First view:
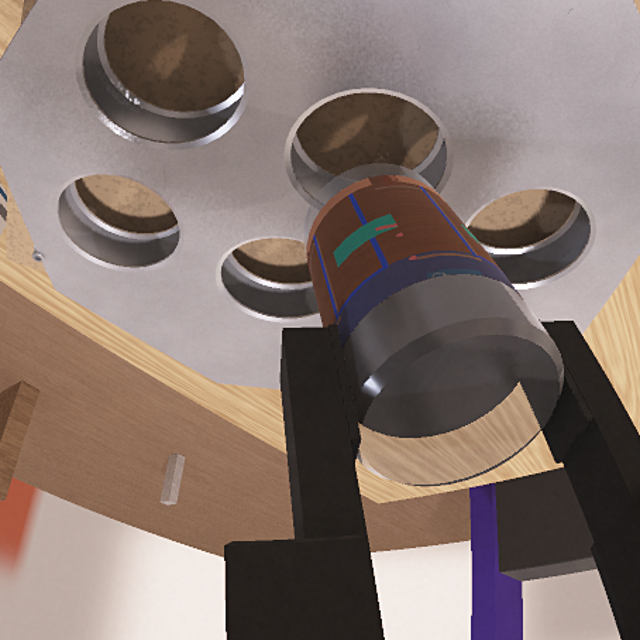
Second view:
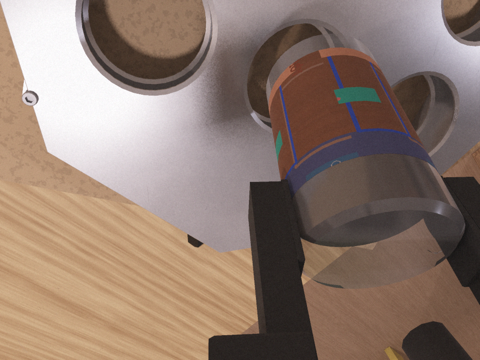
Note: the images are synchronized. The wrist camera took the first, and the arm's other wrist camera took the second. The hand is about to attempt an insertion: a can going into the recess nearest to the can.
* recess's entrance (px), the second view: (300, 82)

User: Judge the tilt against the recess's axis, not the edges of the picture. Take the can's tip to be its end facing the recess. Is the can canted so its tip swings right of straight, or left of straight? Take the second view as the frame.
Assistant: Right

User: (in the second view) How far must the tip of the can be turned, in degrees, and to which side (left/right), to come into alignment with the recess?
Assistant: 9 degrees, left
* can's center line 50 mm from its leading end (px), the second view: (351, 175)
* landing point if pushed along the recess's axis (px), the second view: (297, 69)
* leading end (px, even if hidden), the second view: (319, 83)
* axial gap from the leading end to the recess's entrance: 24.9 mm

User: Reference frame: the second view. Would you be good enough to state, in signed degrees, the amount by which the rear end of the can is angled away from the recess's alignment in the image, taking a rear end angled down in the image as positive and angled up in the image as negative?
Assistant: +19°

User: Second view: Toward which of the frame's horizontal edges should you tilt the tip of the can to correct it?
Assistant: Toward the bottom edge
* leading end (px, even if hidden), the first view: (374, 229)
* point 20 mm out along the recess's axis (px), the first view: (370, 202)
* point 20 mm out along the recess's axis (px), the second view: (317, 94)
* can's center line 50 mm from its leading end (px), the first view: (423, 329)

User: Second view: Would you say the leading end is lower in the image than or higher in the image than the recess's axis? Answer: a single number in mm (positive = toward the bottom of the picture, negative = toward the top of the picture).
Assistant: -6.2

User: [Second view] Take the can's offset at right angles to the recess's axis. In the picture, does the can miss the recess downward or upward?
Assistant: It misses upward in the picture.
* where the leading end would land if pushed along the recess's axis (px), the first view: (372, 177)
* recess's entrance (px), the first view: (369, 162)
